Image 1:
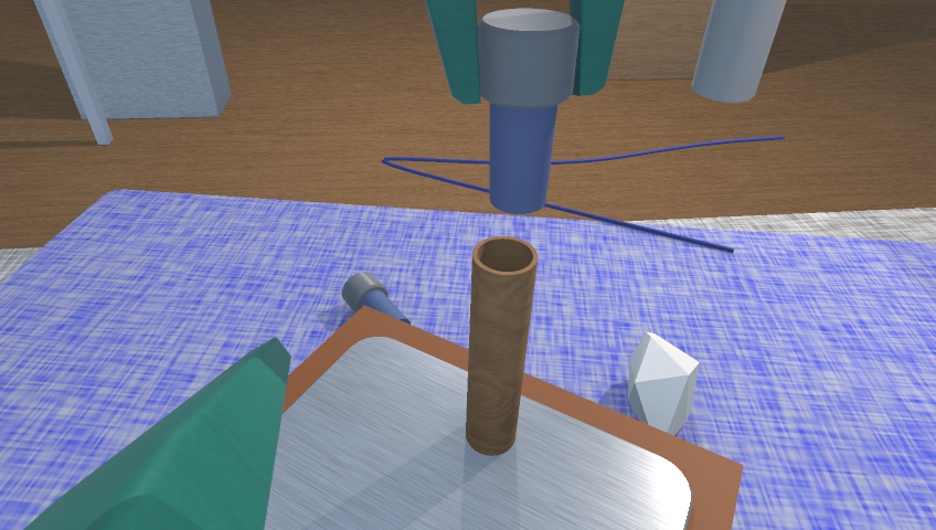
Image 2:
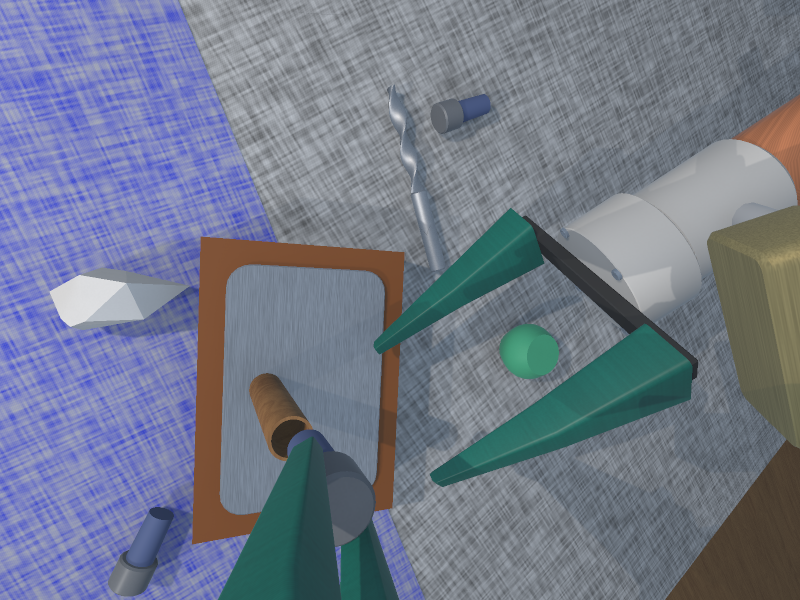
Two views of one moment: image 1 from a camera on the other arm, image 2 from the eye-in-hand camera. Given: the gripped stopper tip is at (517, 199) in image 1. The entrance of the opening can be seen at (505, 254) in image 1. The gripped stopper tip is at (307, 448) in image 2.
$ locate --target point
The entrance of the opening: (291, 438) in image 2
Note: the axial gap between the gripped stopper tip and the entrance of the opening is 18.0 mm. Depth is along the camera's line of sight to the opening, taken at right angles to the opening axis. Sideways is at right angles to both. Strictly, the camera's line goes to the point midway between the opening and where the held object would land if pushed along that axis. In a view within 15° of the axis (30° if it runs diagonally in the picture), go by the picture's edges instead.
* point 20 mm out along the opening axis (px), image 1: (510, 185)
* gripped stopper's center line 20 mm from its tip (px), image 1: (522, 116)
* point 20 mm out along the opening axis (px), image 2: (302, 460)
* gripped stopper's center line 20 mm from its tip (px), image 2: (321, 476)
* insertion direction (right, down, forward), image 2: [-0.40, -0.06, 0.91]
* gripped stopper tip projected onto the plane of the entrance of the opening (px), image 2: (296, 430)
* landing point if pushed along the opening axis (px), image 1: (512, 262)

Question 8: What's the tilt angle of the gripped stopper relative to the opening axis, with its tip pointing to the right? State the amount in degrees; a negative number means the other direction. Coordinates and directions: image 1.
2

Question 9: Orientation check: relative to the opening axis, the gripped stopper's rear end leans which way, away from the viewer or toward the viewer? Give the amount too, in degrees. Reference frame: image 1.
1° away

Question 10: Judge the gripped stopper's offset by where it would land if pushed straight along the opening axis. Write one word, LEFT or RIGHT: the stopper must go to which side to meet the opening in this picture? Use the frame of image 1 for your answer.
LEFT

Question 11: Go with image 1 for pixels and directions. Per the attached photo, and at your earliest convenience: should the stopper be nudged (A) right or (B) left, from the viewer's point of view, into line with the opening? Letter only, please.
B

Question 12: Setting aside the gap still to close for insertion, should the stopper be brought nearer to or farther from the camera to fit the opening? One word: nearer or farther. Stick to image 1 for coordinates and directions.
farther
